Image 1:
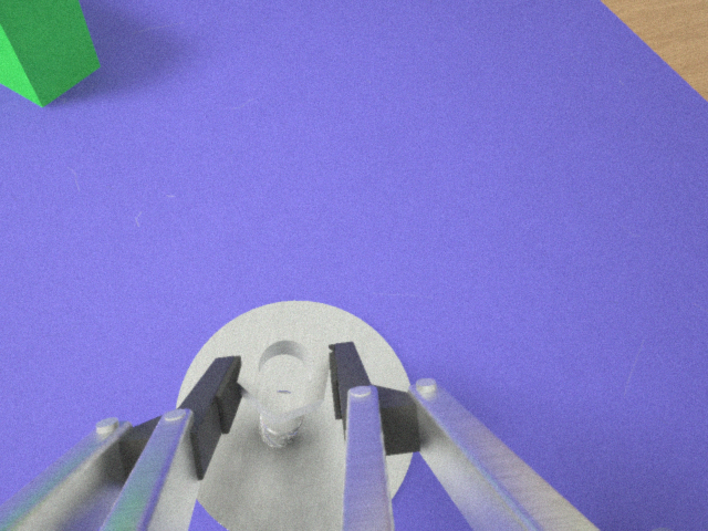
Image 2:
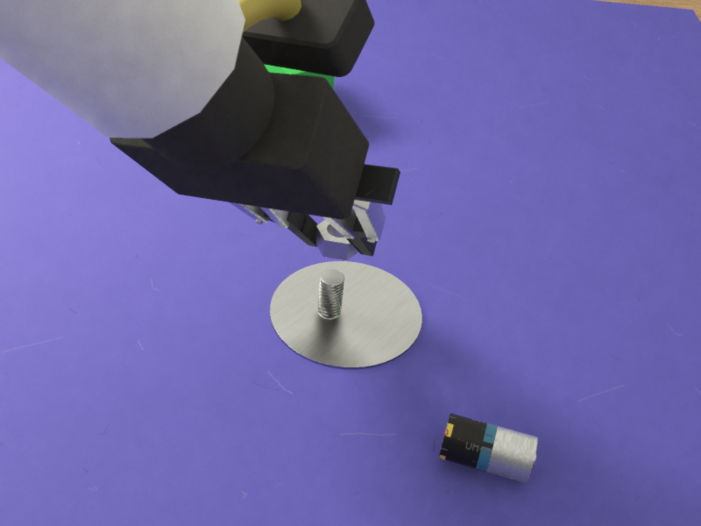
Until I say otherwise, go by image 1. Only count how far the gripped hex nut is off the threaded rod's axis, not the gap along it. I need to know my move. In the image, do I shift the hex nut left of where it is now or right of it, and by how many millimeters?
Right of it, 0.9 mm
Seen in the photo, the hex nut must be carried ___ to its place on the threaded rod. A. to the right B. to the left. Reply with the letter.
A
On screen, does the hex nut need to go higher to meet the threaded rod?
No
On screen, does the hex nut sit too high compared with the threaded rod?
Yes
